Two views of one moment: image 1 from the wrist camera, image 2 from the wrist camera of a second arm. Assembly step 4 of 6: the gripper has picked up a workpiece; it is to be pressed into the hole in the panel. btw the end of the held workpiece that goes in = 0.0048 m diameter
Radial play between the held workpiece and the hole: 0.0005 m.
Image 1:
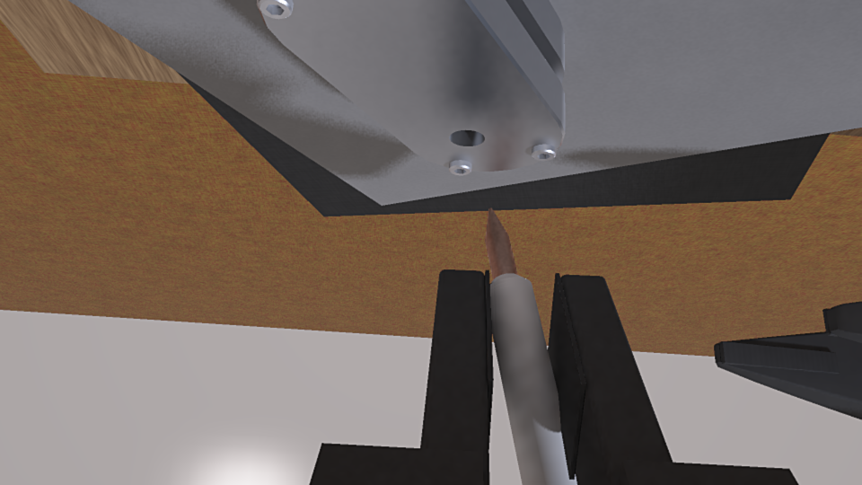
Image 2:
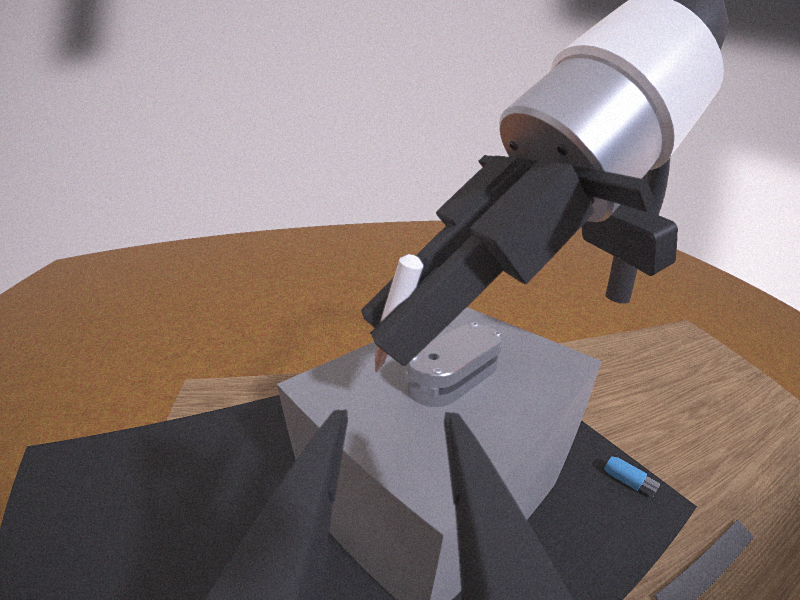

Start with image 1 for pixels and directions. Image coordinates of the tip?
(490, 209)

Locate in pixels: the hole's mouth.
(467, 138)

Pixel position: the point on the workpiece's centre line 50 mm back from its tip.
(544, 457)

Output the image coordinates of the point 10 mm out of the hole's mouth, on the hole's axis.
(464, 195)

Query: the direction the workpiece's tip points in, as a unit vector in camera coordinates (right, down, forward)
[-0.13, -0.84, 0.53]

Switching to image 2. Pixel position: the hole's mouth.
(433, 356)

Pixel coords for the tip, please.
(376, 371)

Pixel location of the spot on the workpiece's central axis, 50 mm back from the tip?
(406, 276)

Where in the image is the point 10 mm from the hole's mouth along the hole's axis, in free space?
(434, 338)

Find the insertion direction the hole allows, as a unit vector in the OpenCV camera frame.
[0.00, 0.91, 0.41]

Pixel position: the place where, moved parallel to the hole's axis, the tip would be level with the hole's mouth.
(376, 372)

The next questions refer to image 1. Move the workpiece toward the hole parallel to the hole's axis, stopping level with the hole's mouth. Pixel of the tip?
(490, 207)

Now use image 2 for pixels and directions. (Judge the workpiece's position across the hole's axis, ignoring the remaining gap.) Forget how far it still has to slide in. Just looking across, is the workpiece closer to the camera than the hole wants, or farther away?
closer

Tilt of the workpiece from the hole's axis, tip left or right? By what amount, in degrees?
Left, 15°

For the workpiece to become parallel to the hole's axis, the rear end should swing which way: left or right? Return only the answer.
Left

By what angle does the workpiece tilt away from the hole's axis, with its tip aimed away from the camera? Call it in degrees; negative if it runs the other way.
7

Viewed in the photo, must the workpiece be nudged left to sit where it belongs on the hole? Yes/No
No

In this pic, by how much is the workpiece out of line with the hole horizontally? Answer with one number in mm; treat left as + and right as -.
+26.7 mm

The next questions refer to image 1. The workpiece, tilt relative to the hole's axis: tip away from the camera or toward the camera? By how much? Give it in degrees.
Away, 13°

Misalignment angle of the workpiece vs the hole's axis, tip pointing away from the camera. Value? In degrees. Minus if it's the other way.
13

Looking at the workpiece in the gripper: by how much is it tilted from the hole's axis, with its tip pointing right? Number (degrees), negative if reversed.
-11

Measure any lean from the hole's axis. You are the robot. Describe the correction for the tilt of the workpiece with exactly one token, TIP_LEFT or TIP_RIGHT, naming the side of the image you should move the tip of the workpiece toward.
TIP_RIGHT

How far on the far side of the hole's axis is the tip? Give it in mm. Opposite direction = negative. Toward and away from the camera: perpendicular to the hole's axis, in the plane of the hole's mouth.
29.7
